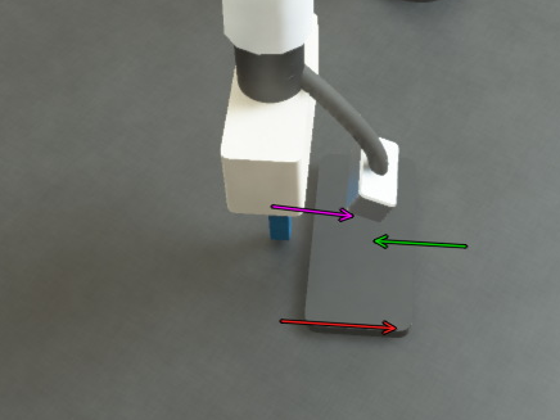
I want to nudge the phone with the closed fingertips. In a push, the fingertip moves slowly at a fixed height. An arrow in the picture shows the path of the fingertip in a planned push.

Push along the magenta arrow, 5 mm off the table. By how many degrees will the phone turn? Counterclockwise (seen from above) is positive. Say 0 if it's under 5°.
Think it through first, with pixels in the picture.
The push goes from [272, 206] to [351, 215].
In the picture, it goes mostly right.
The center of mass is at [362, 240].
The push's line passes above the center of mass.
Pushing right, above the center of mass, turns it clockwise.
Answer: -16
